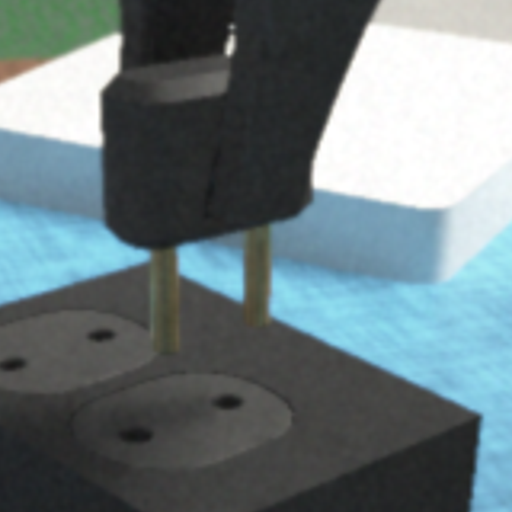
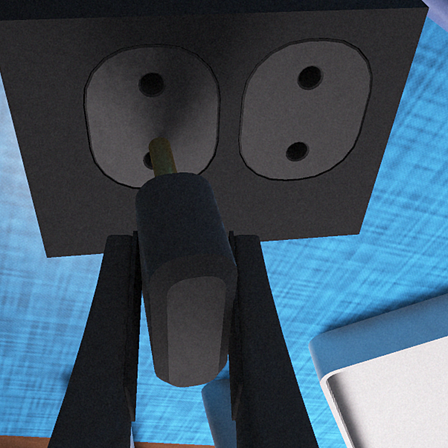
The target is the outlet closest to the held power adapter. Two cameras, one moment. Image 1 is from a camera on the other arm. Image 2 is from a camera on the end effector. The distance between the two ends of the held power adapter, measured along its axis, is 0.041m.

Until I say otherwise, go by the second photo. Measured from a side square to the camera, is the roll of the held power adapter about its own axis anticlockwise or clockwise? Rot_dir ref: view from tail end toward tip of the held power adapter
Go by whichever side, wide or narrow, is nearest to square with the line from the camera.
Clockwise
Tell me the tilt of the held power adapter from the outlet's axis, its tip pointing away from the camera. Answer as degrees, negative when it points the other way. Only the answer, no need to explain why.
-2
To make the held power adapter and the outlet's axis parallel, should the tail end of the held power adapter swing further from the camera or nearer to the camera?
Nearer
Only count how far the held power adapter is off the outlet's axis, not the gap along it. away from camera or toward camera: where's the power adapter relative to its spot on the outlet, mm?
away from camera, 6 mm
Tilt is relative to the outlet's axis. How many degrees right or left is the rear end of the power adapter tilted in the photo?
3° right.
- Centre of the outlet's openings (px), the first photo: (182, 418)
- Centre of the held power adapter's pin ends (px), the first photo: (212, 337)
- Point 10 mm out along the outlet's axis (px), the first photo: (182, 359)
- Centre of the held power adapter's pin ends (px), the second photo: (160, 181)
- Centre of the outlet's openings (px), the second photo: (153, 124)
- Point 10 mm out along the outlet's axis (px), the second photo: (157, 151)
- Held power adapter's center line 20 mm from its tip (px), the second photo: (175, 248)
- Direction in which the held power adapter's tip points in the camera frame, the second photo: [-0.19, -0.73, 0.66]
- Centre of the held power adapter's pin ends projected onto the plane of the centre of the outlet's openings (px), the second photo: (156, 148)
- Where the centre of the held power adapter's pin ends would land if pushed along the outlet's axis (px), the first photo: (211, 406)
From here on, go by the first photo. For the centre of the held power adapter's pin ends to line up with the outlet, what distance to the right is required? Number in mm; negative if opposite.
-5
